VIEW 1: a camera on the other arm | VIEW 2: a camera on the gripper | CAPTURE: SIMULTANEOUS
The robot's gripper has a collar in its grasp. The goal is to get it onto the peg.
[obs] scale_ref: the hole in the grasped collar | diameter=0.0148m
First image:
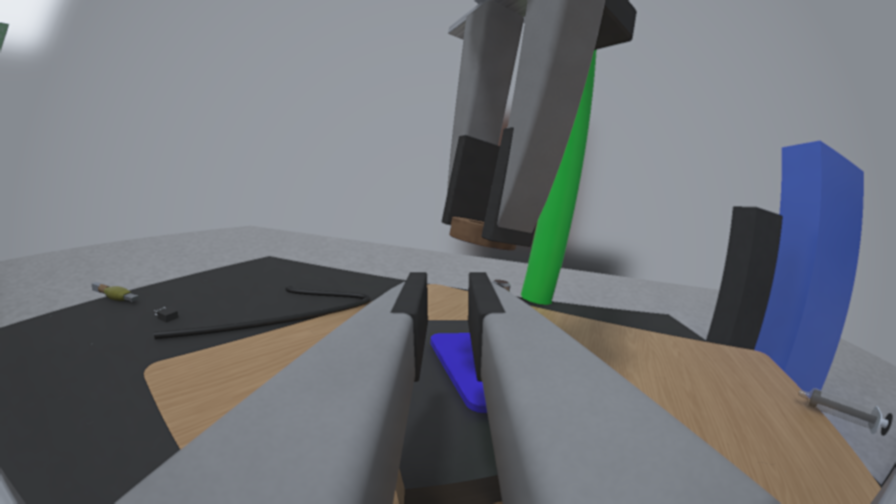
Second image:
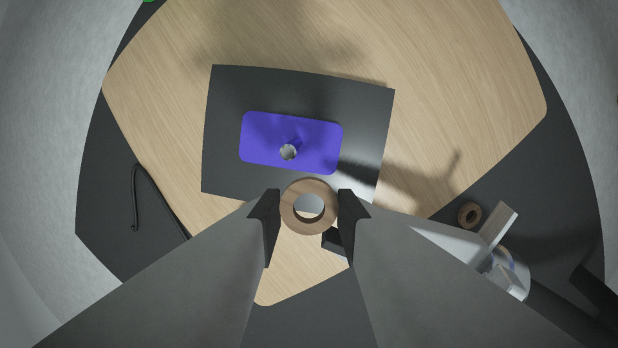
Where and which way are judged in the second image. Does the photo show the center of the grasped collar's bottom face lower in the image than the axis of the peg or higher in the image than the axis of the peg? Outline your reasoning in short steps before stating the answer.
Leading end at x=308, y=203, peg at x=287, y=152
Gap along the axis ≈ 19.8 mm
Pushed straight on, it lands at x=310, y=191
Its miss has a component of 38.3 px down in the image
Scale that way ≈ 1.76 px/mm
Offset = 38.3 / 1.76 = 21.8 mm
Answer: Lower

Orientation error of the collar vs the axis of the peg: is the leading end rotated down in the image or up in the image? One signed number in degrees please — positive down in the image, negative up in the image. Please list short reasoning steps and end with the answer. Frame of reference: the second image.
Leading end at x=308, y=203
10 mm back along its center line: x=308, y=210
If it were straight, that would be at x=307, y=212
The difference has a component of 1.5 px up in the image
At about 2.07 px/mm, that's 1.5 / 2.07 = 0.7 mm
Its back end leans asin(0.7 / 10) = 4° that way, so its leading end points down in the image
Answer: +4
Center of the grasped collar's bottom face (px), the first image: x=482, y=242
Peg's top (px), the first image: x=501, y=281
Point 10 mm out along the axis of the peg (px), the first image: x=504, y=260
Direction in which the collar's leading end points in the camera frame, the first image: [-0.20, 0.97, 0.16]
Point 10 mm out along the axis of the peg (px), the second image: x=284, y=155
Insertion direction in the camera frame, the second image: [0.05, -0.24, 0.97]
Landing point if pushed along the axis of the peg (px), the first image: x=476, y=290

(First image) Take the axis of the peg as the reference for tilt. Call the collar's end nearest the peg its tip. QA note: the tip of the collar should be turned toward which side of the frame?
Right

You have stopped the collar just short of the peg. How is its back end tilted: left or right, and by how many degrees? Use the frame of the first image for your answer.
Right, 5°
